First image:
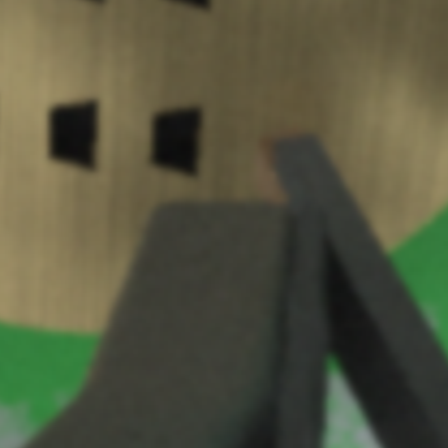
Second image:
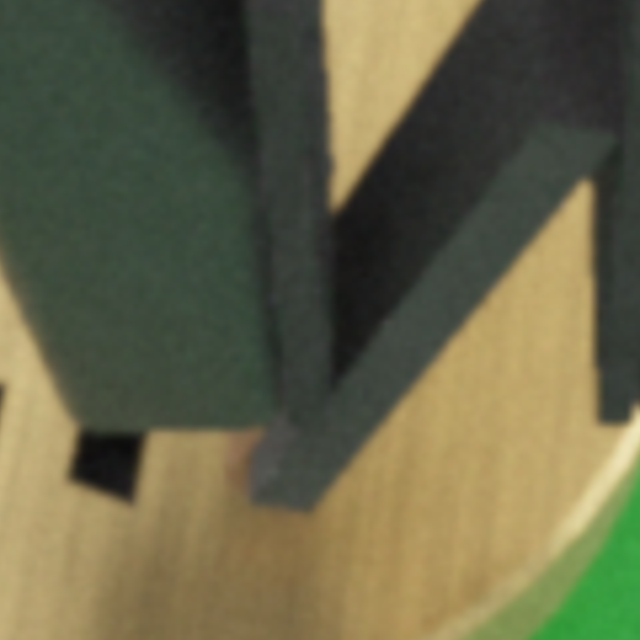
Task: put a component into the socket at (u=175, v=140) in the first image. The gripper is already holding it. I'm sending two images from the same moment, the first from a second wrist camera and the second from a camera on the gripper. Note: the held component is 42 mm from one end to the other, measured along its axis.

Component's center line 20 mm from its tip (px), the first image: (363, 315)
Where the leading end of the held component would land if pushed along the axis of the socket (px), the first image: (275, 147)
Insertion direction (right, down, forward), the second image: [-0.10, 0.54, 0.84]
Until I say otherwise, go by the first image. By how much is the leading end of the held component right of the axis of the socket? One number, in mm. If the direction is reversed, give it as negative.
+7.2
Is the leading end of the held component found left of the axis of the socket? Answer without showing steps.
No
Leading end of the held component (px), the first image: (276, 158)
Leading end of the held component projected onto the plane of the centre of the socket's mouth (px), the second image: (254, 472)
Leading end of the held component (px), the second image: (255, 454)
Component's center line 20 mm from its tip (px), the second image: (386, 279)
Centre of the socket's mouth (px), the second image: (108, 449)
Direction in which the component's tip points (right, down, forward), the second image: [-0.34, 0.42, 0.84]
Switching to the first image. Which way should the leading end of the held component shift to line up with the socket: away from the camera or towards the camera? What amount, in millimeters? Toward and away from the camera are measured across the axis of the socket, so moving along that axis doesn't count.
0.9 mm towards
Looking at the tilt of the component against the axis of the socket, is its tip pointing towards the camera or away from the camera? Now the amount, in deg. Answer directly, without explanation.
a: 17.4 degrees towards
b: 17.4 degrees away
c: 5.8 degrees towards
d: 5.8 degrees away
c
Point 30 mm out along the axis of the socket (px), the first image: (173, 360)
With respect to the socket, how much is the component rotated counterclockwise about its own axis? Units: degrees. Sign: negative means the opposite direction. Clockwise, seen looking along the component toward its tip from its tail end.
+6.9
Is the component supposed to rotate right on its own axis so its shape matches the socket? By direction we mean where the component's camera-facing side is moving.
Yes
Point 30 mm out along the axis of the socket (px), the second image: (107, 82)
